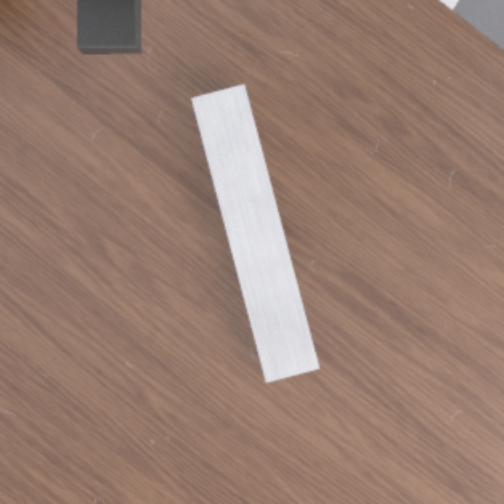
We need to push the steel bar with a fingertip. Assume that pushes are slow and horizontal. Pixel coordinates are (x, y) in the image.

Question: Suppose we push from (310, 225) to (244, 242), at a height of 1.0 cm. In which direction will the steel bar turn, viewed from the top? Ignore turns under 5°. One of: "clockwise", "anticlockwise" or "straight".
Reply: clockwise
